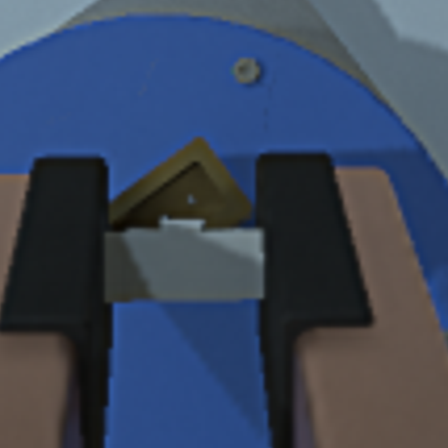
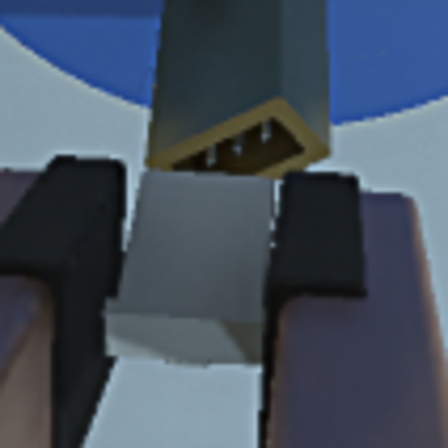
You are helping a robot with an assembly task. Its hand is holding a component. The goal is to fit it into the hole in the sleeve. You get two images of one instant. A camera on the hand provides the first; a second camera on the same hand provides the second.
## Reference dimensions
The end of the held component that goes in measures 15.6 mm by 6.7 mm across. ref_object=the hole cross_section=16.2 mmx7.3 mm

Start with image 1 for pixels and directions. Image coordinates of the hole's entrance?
[164, 218]
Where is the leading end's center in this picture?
[183, 257]
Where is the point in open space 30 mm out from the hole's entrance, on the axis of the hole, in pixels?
[145, 212]
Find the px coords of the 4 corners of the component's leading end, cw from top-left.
[120, 231], [245, 228], [247, 284], [121, 286]
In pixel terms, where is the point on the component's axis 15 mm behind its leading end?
[183, 263]
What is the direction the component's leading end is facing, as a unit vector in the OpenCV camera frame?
[0.01, 0.24, 0.97]
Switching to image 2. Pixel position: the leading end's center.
[208, 192]
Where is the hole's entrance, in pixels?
[237, 158]
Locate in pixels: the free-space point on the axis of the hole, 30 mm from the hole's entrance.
[228, 352]
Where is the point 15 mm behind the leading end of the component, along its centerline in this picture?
[194, 288]
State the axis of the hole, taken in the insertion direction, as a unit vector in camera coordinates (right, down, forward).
[0.01, -0.68, 0.74]
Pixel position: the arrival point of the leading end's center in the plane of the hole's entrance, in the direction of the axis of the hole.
[212, 129]
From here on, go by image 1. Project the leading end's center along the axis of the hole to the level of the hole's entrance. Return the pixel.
[188, 256]
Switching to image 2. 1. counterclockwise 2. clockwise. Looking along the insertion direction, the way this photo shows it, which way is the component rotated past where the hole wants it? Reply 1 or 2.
2
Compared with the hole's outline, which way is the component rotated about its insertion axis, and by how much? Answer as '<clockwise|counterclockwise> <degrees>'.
clockwise 34.8
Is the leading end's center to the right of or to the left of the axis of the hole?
Left
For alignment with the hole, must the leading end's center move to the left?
No
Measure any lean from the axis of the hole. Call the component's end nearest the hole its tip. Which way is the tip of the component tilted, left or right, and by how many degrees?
Right, 3.1 degrees
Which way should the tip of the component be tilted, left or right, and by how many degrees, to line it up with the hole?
Left, 3.1 degrees
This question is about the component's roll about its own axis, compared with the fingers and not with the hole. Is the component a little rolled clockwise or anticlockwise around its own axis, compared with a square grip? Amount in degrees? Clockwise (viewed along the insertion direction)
0.0 degrees
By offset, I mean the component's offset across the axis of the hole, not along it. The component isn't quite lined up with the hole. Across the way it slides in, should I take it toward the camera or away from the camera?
away
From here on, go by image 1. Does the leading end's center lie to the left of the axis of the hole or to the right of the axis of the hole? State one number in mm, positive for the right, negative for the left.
3.2
